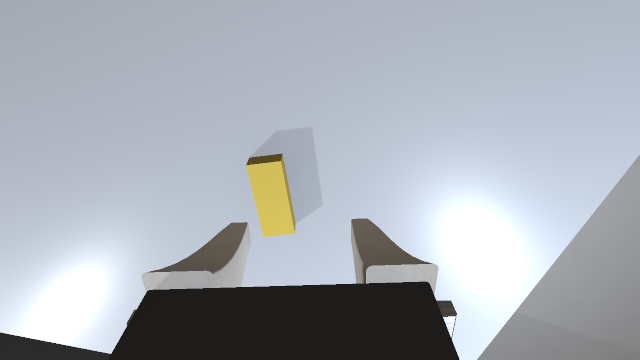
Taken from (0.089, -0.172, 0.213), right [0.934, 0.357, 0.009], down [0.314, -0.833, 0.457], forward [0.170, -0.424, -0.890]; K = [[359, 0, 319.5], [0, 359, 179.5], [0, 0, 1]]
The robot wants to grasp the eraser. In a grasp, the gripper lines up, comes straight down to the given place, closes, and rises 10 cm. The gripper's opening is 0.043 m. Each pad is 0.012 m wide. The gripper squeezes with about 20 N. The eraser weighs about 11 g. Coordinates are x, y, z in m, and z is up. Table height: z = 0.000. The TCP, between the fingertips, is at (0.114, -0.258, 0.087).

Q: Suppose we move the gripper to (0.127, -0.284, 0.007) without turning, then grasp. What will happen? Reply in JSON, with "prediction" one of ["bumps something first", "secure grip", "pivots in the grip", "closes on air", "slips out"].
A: {"prediction": "bumps something first"}
